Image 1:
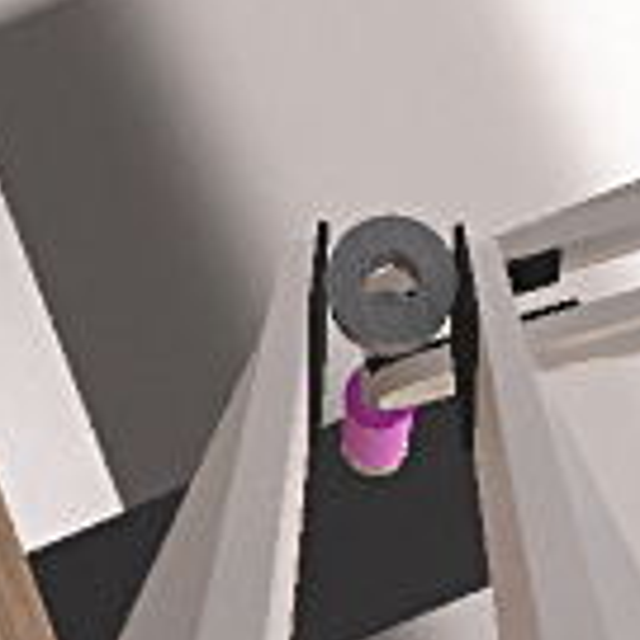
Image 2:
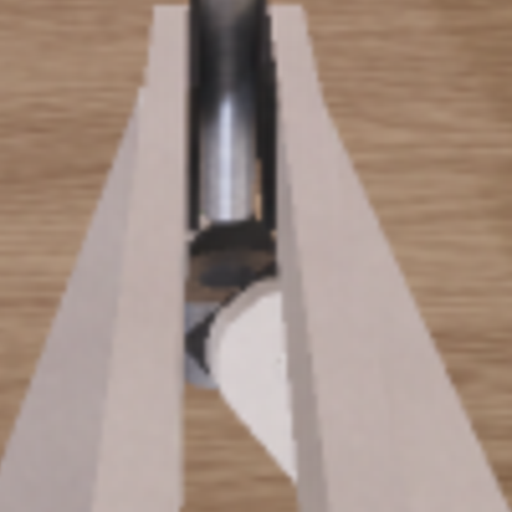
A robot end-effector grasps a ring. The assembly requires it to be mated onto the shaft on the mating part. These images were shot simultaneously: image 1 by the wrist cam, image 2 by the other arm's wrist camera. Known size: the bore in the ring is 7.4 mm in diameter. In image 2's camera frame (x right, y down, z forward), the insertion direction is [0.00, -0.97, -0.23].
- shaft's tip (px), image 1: [388, 310]
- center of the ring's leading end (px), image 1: [389, 293]
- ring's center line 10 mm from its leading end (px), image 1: [391, 280]
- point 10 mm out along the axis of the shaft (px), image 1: [390, 290]
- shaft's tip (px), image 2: [227, 214]
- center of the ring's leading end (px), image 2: [226, 276]
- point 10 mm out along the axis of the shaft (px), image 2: [226, 288]
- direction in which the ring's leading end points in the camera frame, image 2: [-0.10, -0.96, -0.27]
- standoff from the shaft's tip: 8 mm
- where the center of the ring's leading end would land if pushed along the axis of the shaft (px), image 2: [227, 214]
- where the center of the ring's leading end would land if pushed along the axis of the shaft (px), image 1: [388, 309]

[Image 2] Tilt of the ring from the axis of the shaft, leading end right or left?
left

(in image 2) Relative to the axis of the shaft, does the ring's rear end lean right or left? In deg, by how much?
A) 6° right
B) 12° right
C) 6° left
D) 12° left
A
